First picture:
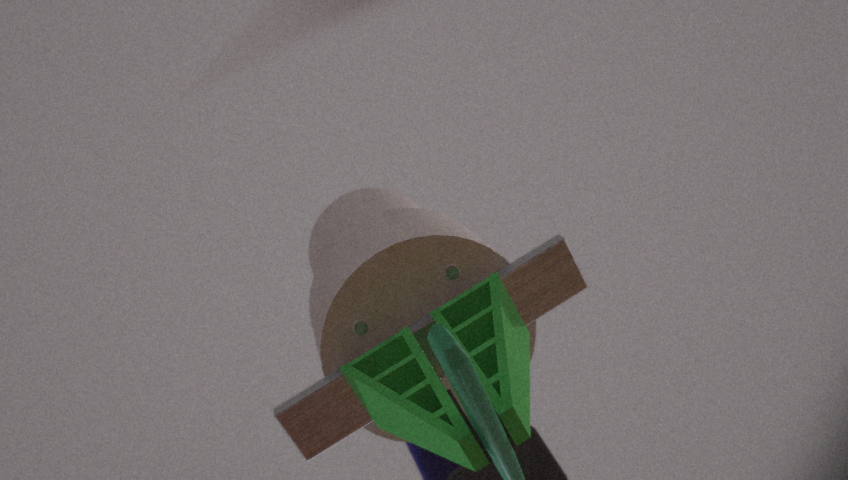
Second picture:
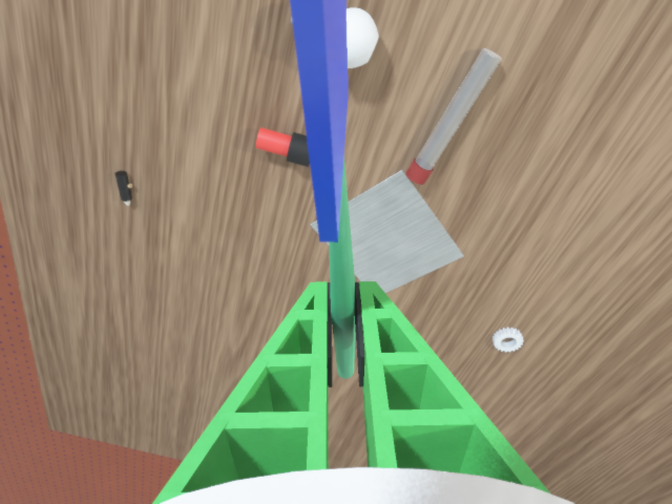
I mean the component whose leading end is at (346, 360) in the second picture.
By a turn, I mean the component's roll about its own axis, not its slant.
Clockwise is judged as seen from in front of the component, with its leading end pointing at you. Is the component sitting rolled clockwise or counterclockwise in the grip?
Counterclockwise
